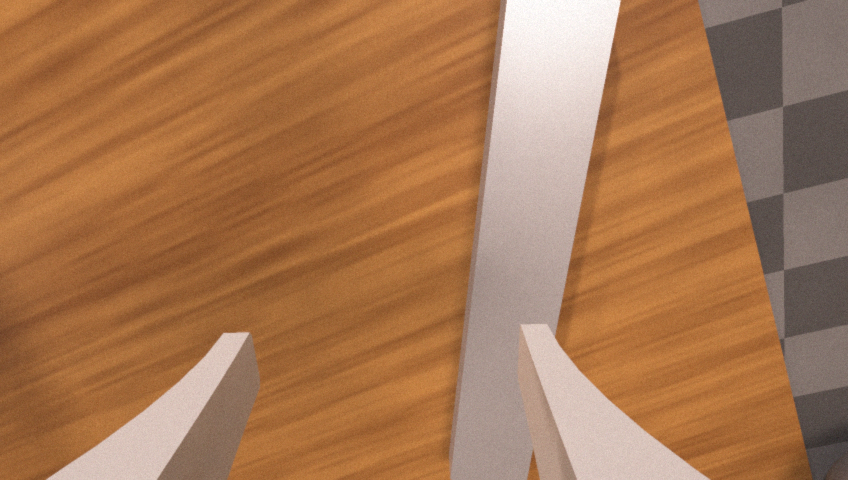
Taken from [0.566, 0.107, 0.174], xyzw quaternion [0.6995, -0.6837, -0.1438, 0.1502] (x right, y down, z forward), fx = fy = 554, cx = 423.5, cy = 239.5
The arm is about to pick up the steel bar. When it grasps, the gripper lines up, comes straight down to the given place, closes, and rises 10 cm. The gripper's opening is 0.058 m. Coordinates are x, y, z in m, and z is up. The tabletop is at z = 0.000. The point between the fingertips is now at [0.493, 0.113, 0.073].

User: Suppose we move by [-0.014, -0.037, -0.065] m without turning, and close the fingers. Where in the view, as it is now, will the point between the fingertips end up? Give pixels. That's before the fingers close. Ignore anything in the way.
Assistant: [505, 275]

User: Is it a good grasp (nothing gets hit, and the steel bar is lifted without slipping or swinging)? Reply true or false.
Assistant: true

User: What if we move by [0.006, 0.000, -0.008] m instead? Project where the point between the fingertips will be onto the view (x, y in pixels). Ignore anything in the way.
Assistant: [388, 312]
